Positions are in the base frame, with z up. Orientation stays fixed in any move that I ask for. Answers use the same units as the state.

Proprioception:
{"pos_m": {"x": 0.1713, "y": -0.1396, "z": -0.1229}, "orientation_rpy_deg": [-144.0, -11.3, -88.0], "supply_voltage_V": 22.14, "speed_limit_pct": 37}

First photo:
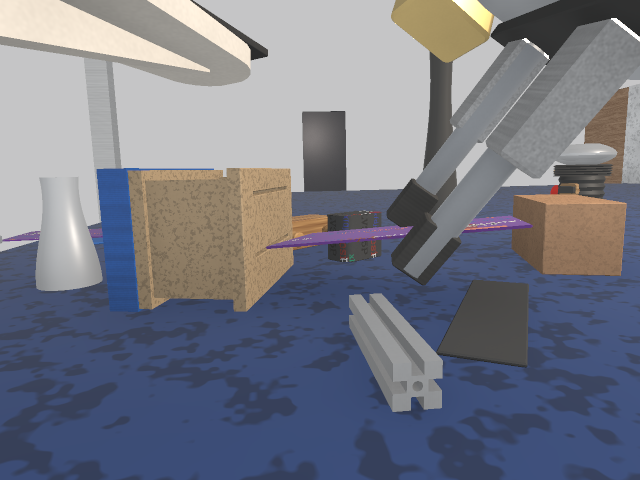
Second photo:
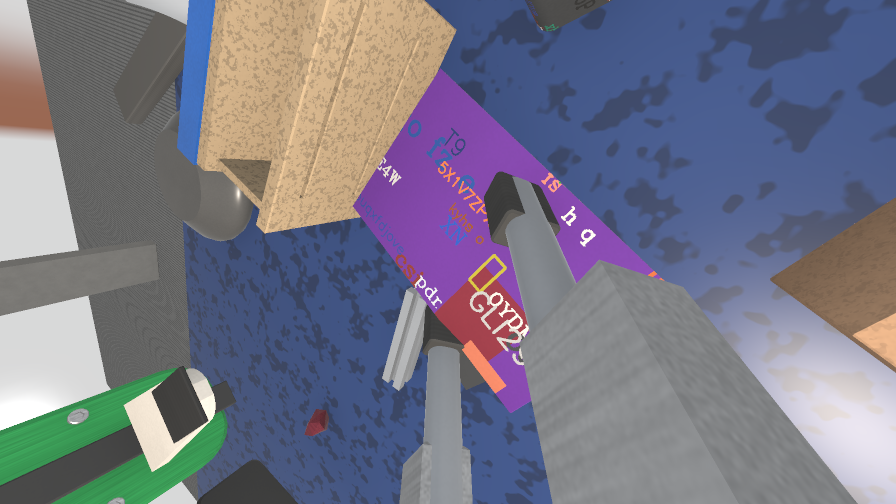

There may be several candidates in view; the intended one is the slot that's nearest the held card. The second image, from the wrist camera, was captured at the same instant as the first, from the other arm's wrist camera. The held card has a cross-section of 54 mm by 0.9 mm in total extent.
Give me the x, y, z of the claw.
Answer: {"x": 0.1713, "y": -0.1396, "z": -0.1229}
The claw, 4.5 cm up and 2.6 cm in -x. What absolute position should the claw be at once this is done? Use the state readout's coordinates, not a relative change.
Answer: {"x": 0.1453, "y": -0.1396, "z": -0.0779}
